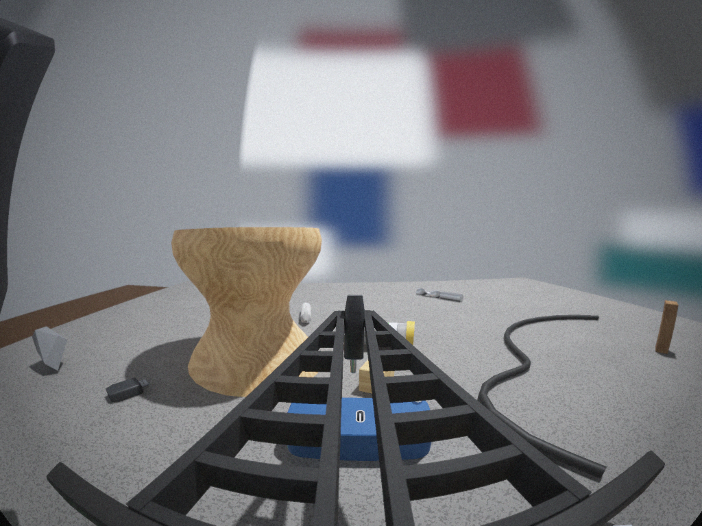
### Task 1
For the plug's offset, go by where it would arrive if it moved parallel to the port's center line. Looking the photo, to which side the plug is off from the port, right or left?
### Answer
Left
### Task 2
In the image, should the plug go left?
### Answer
No
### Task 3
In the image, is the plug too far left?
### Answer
Yes
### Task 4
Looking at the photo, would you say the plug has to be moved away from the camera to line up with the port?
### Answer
Yes
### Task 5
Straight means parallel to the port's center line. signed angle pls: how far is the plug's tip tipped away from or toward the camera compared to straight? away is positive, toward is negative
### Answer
-10°
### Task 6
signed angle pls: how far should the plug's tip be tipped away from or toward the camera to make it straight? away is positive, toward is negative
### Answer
+10°
